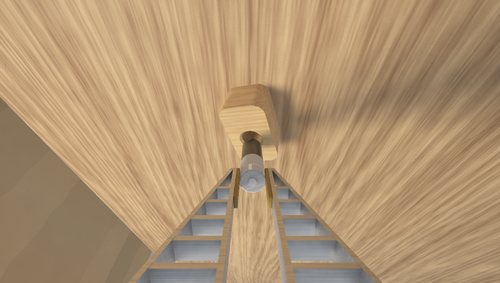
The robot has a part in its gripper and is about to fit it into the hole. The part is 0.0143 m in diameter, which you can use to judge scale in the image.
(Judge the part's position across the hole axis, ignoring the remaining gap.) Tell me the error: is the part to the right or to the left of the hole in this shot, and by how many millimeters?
To the right, 1.7 millimeters
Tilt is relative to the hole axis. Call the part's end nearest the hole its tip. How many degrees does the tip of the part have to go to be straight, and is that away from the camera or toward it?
29°, toward the camera
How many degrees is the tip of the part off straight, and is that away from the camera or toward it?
29°, away from the camera
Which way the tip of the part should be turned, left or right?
It should be turned to the right.
